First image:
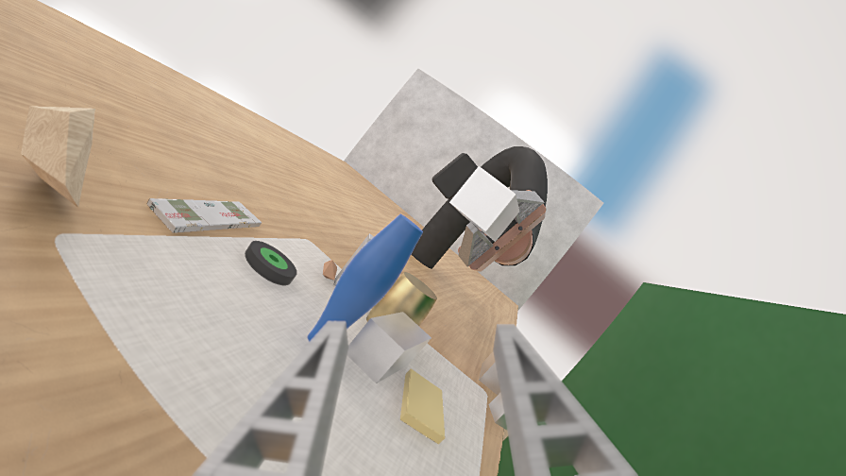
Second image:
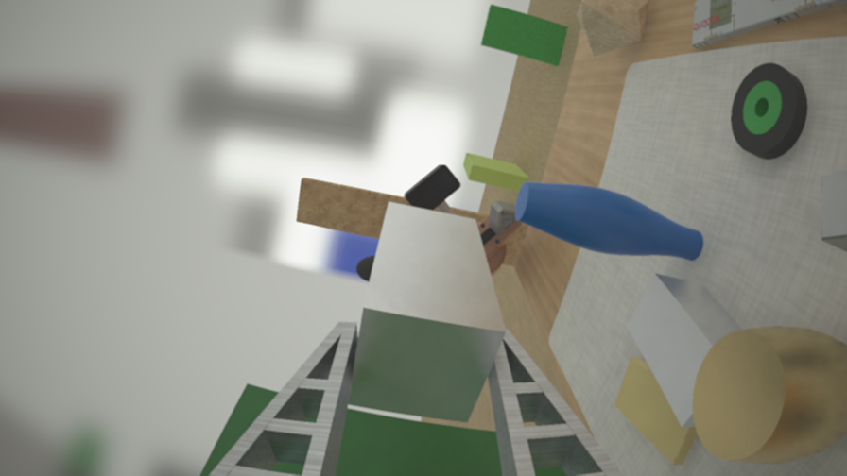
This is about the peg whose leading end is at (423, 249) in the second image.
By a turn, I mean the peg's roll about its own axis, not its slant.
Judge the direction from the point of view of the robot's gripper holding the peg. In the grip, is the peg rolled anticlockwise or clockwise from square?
clockwise
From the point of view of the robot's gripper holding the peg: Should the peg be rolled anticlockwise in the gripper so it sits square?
yes
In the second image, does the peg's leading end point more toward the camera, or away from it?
away
